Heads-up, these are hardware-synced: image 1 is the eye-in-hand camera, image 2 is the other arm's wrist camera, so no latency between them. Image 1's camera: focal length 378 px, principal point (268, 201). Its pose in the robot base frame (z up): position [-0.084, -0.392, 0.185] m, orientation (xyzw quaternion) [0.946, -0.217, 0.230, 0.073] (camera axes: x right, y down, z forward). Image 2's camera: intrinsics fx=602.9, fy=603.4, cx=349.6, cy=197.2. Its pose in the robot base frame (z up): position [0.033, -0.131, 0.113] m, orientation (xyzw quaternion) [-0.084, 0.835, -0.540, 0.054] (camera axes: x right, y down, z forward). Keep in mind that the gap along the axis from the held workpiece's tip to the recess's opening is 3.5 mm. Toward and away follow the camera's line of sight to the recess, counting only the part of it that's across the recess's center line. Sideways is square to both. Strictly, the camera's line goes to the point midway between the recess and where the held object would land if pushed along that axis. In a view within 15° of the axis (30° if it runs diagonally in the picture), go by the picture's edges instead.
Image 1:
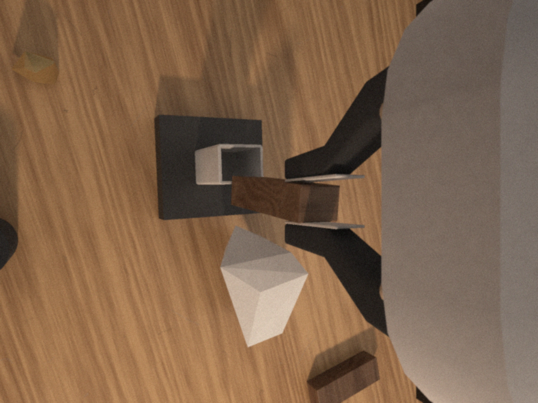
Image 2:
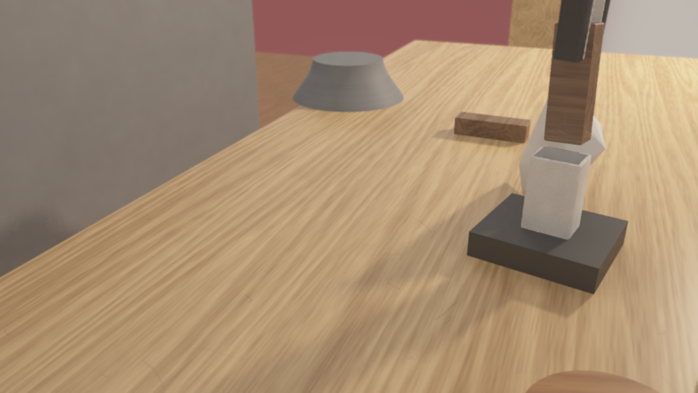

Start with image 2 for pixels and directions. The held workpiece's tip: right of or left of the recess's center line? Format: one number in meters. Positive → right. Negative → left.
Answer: 0.0018
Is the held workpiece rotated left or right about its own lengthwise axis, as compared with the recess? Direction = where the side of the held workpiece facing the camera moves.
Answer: left
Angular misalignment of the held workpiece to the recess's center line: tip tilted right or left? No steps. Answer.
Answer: right
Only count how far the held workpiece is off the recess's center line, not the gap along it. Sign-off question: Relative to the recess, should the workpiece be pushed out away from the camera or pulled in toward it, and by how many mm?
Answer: In toward the camera, 13.0 mm
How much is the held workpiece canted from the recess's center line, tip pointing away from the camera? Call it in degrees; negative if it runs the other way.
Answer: -5
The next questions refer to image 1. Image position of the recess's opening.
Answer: (241, 164)
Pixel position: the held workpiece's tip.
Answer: (248, 190)
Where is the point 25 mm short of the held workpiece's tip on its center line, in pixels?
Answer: (275, 195)
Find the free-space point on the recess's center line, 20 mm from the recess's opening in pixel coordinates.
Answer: (259, 161)
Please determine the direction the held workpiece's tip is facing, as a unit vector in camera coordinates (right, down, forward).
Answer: [-0.52, -0.11, 0.85]
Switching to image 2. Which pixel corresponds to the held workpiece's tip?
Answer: (567, 140)
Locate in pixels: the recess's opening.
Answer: (560, 155)
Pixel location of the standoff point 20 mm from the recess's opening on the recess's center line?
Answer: (566, 114)
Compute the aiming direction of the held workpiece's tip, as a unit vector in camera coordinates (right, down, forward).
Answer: [0.01, 0.95, 0.32]
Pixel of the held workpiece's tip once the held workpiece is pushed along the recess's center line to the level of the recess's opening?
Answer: (566, 147)
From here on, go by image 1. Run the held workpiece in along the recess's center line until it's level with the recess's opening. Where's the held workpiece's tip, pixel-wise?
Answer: (245, 190)
